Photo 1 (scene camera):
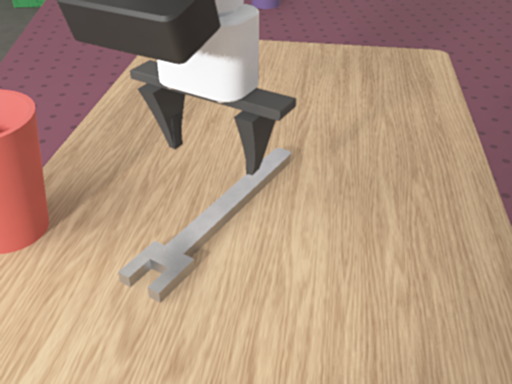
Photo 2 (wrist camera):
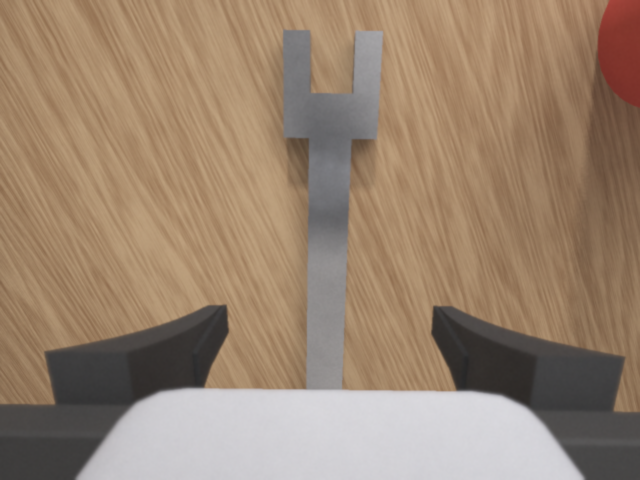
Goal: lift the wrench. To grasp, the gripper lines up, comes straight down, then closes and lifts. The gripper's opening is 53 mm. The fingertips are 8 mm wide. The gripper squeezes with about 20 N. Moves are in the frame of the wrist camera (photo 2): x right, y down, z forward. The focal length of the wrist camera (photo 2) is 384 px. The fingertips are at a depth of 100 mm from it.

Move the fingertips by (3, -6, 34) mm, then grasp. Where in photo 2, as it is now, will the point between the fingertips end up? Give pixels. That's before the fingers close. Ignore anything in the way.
(334, 282)

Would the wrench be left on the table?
Yes

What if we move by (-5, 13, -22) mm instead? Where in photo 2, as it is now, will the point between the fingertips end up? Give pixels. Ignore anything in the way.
(305, 403)

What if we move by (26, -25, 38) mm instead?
(399, 226)

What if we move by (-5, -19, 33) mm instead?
(313, 245)
